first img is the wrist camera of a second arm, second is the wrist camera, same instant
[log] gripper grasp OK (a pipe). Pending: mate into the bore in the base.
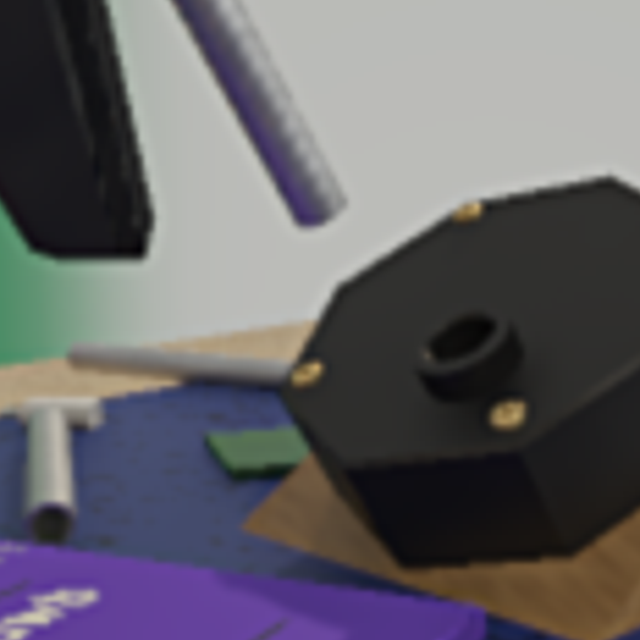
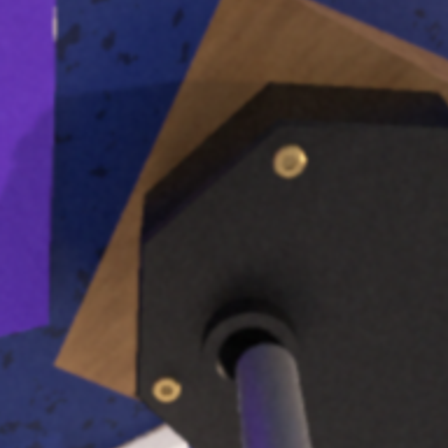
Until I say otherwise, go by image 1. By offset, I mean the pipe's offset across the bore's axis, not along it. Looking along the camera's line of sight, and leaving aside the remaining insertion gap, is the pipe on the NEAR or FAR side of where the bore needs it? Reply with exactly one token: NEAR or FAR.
FAR
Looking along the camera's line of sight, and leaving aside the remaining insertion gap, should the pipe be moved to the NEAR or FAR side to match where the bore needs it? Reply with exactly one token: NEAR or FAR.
NEAR
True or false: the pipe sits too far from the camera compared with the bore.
True
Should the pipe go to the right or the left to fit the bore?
It should go to the right.
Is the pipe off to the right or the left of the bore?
It's off to the left.
